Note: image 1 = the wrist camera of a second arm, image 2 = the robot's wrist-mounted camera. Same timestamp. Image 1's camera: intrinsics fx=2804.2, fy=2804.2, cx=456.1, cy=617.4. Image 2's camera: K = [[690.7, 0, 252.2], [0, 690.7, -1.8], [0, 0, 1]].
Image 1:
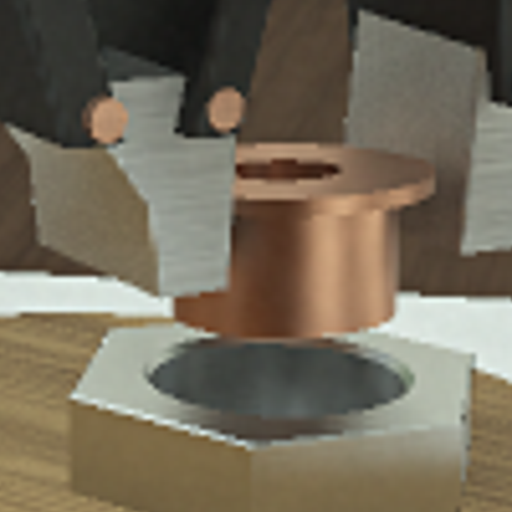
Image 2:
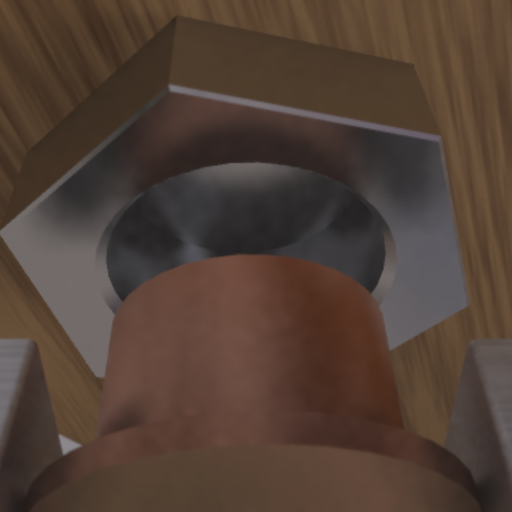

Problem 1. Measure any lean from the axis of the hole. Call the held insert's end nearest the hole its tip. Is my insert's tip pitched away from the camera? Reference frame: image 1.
No.
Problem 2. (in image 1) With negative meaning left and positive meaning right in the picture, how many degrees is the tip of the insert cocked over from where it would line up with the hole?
3°
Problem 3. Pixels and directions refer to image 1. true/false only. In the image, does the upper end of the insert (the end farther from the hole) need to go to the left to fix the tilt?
false
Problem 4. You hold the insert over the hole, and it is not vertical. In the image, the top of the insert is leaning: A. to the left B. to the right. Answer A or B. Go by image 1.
A
